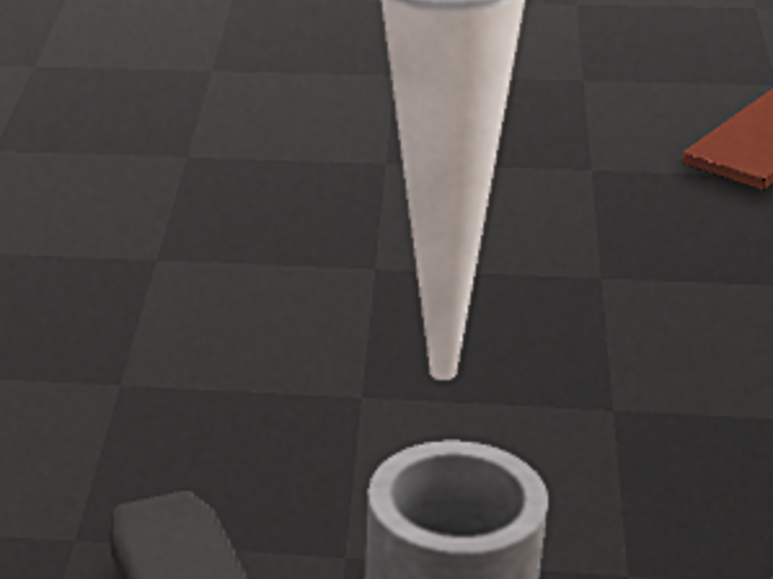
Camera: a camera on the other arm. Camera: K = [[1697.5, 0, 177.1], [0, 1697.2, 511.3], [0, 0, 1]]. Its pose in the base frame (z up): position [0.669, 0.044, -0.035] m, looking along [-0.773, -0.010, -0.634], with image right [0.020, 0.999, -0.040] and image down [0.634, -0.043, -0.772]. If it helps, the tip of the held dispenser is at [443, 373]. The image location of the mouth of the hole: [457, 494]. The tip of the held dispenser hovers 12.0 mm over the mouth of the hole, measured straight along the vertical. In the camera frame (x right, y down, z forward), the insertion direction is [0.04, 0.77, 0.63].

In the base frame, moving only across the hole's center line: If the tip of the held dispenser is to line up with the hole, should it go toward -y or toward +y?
+y
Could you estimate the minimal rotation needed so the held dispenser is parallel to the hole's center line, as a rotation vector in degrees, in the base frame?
[-2, 2, 0]
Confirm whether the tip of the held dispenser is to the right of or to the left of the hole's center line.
Left
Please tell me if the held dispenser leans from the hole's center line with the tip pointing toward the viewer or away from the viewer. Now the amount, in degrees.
Toward, 2 deg
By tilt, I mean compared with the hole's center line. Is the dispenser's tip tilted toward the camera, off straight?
Yes.
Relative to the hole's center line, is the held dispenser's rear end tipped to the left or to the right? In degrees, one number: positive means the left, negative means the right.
2
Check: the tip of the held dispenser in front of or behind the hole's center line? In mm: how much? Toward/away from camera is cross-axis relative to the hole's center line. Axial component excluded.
Behind, 2.2 mm
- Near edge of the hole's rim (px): [454, 537]
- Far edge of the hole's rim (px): [460, 454]
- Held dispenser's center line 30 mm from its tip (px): [451, 53]
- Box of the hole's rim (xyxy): [390, 454, 525, 537]
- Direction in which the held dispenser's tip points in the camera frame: [0.07, 0.79, 0.60]
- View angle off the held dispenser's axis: 57 deg
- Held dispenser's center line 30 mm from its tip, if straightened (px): [466, 58]
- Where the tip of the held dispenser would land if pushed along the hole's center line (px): [435, 478]
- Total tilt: 3 deg
